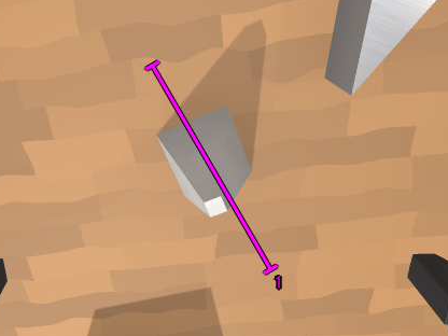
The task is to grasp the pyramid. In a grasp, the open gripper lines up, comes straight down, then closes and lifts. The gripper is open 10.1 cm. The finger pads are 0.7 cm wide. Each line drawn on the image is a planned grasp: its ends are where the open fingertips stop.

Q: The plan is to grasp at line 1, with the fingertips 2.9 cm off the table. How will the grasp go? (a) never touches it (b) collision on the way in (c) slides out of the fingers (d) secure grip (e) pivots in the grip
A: d
